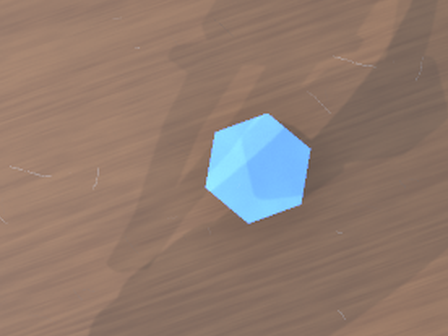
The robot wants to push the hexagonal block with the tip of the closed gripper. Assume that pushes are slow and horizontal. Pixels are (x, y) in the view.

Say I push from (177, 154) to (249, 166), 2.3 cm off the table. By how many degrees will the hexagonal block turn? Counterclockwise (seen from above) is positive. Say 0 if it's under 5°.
0
